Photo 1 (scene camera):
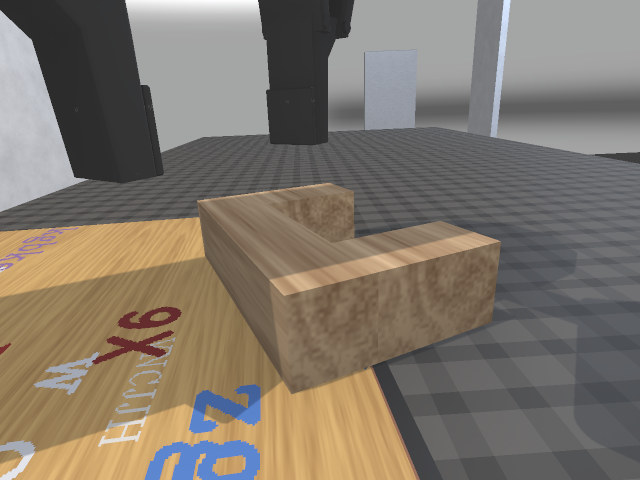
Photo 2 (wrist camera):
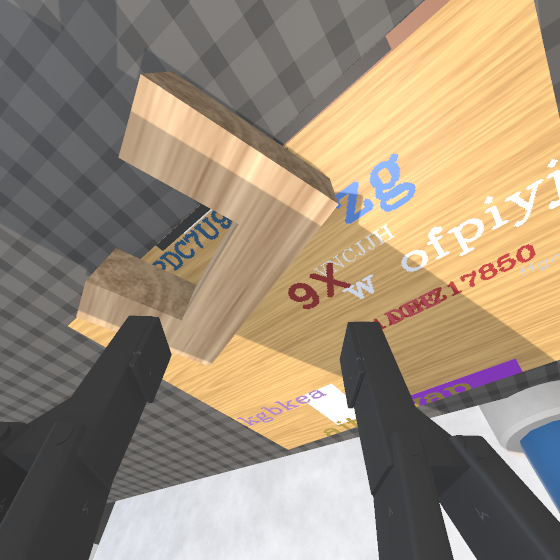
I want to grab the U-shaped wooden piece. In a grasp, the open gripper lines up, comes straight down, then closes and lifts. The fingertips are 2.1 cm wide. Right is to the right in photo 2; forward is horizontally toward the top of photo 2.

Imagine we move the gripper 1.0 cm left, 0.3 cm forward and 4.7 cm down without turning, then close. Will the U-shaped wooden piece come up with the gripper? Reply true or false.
true
